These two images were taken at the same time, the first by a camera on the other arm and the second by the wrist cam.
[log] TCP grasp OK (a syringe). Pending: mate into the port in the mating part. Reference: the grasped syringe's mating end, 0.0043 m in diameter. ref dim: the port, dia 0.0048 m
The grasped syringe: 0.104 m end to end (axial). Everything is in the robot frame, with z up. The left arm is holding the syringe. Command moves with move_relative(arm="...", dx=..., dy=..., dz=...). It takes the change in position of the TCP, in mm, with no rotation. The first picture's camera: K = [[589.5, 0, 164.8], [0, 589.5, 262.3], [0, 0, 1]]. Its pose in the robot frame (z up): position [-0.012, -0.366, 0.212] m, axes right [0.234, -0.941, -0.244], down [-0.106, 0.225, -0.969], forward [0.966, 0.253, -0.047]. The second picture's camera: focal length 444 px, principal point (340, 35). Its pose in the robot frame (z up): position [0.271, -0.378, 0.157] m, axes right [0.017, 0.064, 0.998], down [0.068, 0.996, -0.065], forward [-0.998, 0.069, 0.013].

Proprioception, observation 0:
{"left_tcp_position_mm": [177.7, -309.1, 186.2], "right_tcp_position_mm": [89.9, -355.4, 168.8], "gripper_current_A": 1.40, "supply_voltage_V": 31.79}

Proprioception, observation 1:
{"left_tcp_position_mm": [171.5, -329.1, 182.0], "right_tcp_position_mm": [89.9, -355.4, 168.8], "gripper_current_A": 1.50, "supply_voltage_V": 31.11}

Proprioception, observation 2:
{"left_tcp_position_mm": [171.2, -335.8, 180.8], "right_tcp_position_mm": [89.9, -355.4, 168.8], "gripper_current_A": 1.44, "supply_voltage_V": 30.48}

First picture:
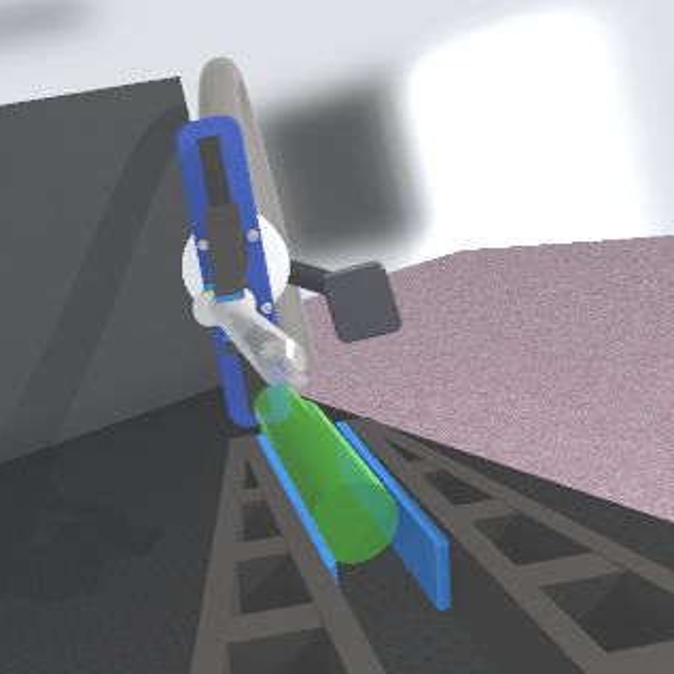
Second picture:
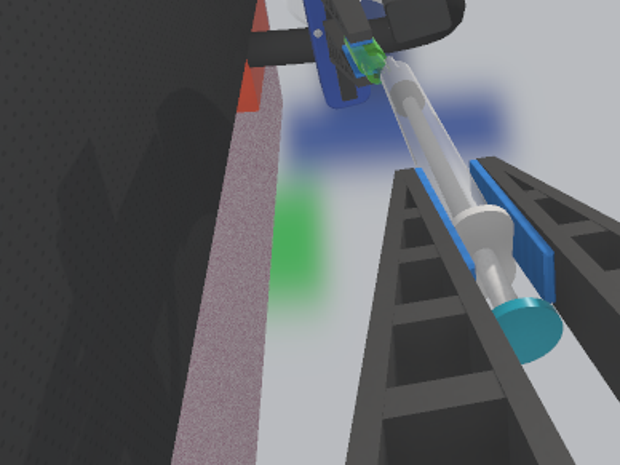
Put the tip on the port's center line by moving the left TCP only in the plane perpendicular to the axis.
move_relative(arm="left", dx=-1.2, dy=5.7, dz=-3.5)

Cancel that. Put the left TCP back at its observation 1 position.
move_relative(arm="left", dx=0.3, dy=6.7, dz=1.2)
